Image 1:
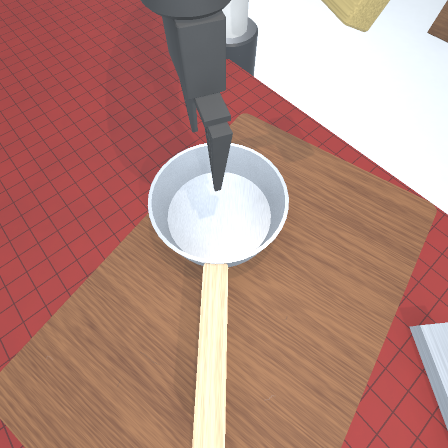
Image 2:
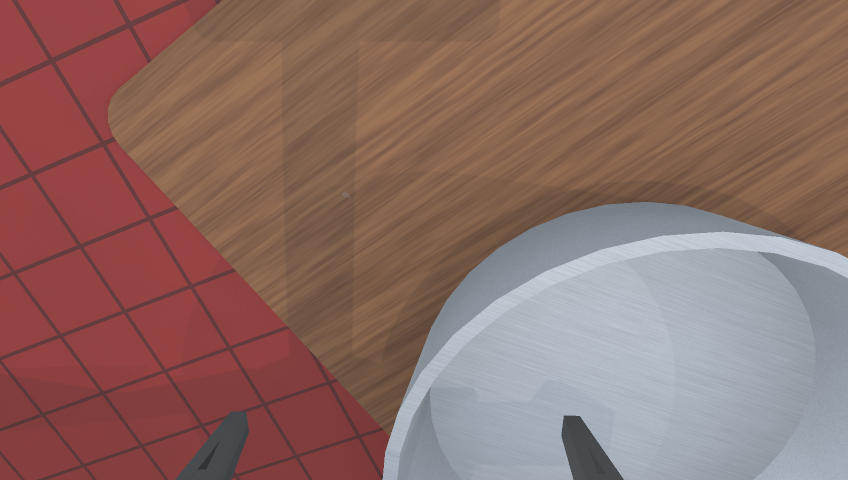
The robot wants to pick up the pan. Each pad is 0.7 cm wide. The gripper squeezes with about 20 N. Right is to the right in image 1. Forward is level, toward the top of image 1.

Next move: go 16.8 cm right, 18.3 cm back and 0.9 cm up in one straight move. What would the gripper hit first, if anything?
The pan
